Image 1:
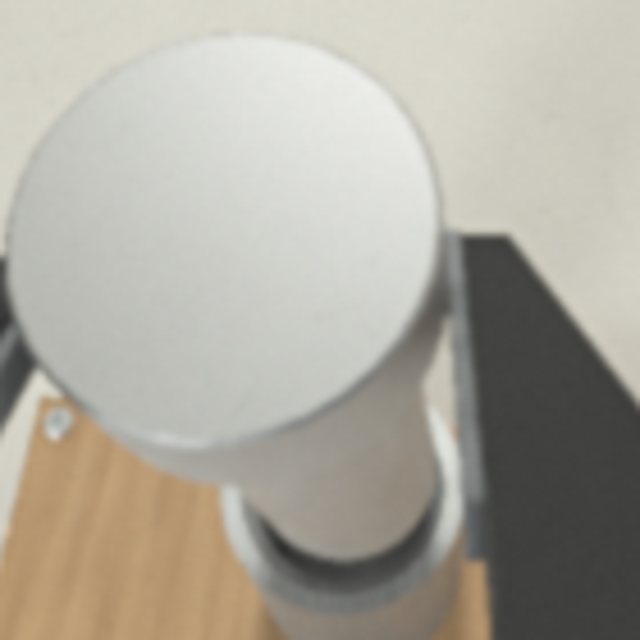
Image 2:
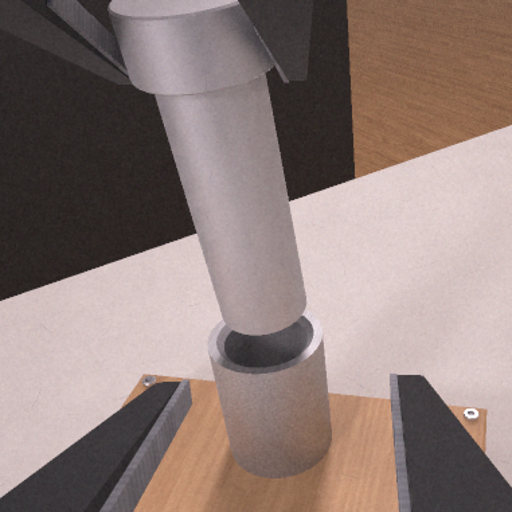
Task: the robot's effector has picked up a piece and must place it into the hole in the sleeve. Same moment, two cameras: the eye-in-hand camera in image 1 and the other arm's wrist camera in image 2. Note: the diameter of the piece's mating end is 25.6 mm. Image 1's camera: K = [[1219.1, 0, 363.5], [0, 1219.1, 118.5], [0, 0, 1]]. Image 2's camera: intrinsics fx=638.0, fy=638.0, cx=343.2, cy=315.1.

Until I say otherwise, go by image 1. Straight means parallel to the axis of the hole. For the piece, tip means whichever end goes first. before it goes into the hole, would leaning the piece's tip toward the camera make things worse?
no
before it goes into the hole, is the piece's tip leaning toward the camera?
no
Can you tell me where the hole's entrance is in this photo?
(342, 486)
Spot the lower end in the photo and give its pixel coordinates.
(345, 462)
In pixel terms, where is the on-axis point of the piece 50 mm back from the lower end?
(291, 359)
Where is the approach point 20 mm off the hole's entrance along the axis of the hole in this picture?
(331, 442)
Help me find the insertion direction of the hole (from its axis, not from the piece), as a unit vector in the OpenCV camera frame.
[0.06, 0.55, 0.84]
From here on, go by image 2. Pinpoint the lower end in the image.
(264, 305)
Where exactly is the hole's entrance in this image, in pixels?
(265, 336)
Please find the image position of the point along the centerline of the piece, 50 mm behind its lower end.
(227, 153)
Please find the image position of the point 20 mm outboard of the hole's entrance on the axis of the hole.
(256, 281)
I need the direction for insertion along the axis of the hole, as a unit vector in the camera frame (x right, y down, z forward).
[0.05, 0.81, 0.59]
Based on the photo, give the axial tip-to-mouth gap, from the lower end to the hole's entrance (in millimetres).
11.5 mm
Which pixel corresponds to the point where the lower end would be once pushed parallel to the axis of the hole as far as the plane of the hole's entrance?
(269, 336)
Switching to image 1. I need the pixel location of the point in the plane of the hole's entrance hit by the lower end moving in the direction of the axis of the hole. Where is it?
(350, 486)
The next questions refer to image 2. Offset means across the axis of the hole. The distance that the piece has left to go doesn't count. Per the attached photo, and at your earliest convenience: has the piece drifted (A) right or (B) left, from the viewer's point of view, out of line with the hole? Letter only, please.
A
